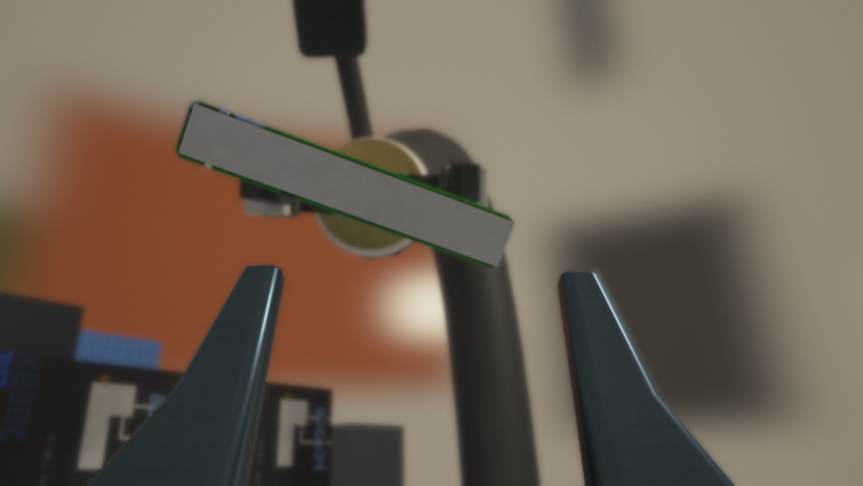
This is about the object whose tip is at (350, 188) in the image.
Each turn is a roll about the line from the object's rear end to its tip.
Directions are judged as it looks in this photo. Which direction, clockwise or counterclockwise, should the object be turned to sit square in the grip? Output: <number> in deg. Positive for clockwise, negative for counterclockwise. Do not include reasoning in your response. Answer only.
-19
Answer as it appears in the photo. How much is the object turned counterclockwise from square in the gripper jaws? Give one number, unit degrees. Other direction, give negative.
-19
